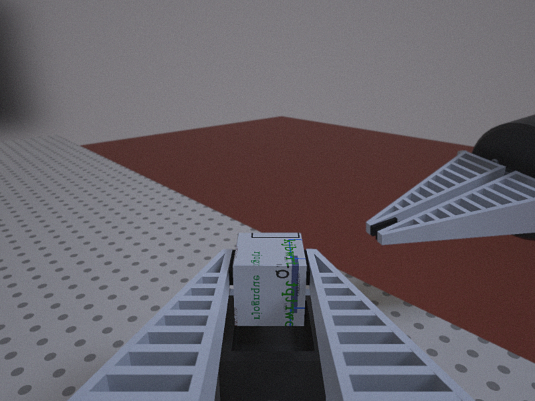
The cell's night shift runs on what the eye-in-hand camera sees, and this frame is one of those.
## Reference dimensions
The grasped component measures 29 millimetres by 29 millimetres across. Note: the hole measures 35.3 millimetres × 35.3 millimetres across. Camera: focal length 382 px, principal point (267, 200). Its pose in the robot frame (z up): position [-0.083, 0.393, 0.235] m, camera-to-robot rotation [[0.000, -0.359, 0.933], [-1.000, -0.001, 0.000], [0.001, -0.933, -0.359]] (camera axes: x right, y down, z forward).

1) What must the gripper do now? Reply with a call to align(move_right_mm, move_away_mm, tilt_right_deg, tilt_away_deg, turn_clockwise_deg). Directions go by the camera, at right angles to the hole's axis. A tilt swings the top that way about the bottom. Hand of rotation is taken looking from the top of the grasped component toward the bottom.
align(1.6, -0.1, 0, 0, 0)
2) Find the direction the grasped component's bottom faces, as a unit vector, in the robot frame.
[0.00, 0.00, -1.00]
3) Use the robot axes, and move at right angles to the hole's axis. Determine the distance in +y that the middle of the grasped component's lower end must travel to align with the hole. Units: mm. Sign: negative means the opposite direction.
-1.6
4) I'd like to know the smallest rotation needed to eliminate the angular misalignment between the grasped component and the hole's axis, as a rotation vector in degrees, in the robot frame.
[0, 0, 0]
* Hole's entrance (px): (272, 323)
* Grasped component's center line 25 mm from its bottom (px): (269, 257)
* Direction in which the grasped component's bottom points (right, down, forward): [0.00, 0.93, 0.36]
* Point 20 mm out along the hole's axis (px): (272, 287)
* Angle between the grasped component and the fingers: 89.9°
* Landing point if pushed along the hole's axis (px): (269, 323)
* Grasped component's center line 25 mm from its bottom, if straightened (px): (269, 257)
